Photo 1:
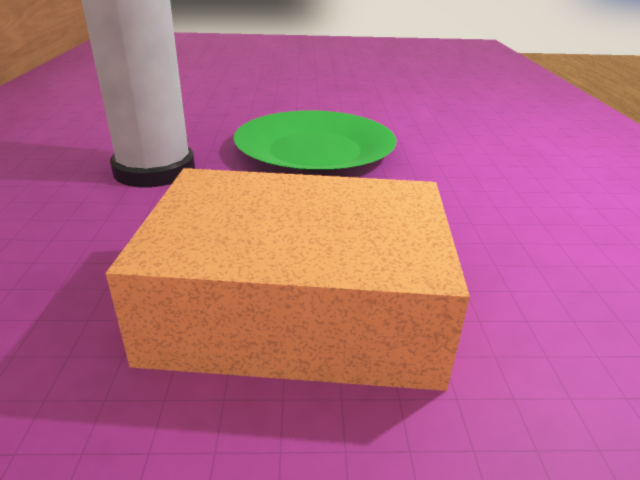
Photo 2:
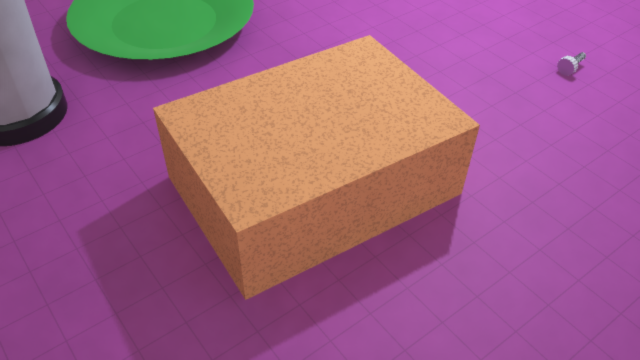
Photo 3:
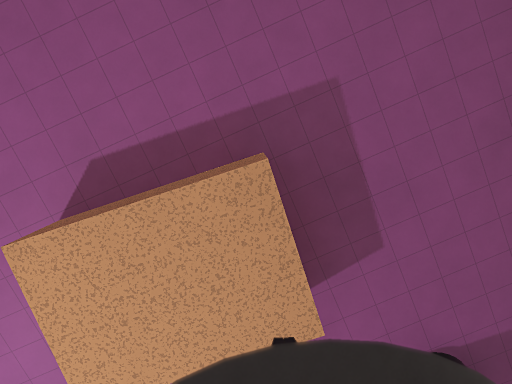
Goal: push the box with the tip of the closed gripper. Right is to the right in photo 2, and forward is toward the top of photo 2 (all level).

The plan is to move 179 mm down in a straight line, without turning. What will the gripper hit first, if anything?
The box
